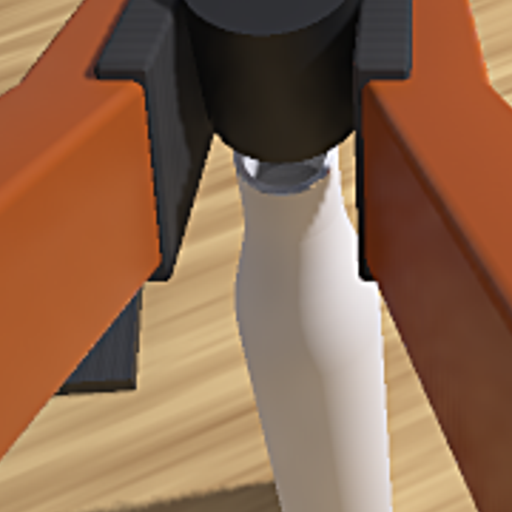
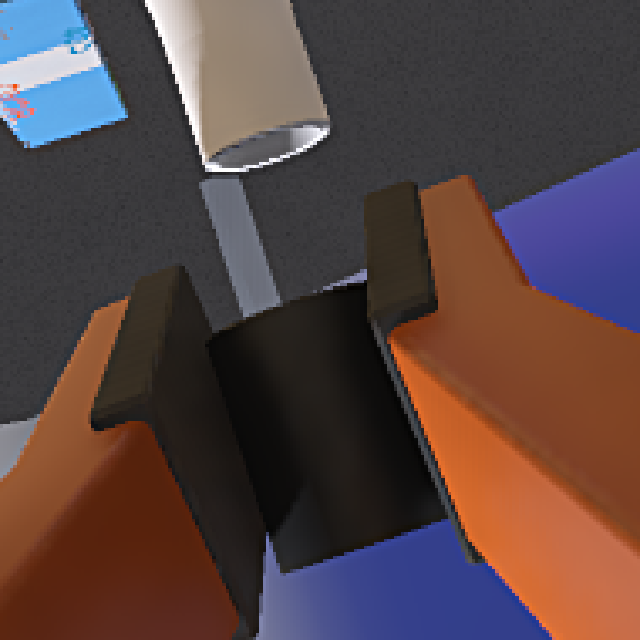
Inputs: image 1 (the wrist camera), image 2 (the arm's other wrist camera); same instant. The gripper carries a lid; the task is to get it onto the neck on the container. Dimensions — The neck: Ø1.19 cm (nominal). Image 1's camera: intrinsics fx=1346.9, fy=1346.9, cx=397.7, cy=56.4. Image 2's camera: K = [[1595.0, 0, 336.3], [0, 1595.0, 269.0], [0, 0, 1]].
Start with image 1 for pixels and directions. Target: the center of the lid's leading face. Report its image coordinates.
(286, 98)

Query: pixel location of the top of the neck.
(284, 150)

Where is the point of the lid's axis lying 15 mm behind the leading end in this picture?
(273, 4)

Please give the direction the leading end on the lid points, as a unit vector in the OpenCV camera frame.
[0.02, 0.62, 0.79]

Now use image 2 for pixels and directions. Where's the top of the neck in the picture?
(269, 148)

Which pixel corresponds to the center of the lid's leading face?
(297, 311)

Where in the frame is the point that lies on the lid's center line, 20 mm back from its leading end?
(372, 535)

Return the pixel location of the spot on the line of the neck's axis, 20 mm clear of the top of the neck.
(340, 359)

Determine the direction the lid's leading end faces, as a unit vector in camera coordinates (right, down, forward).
[-0.32, -0.94, 0.15]

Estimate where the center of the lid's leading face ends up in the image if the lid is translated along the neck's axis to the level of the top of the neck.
(242, 147)

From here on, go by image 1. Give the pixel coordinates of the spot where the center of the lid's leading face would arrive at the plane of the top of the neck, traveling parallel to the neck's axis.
(297, 178)

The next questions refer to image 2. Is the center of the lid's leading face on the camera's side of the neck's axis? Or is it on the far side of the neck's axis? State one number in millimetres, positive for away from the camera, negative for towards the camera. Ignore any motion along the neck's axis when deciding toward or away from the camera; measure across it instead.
-4

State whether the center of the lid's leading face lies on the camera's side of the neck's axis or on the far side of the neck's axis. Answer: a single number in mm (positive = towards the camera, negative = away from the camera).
4
